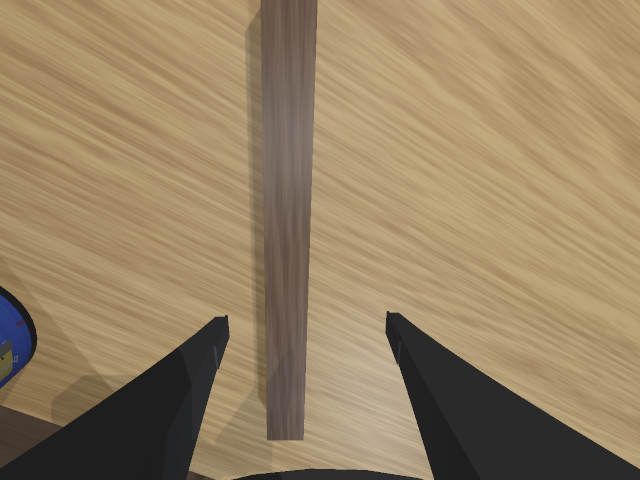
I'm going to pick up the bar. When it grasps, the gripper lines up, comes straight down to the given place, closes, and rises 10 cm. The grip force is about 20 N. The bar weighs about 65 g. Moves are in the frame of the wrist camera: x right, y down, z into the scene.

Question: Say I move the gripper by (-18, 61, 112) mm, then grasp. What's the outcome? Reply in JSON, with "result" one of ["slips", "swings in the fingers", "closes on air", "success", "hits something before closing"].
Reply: {"result": "success"}
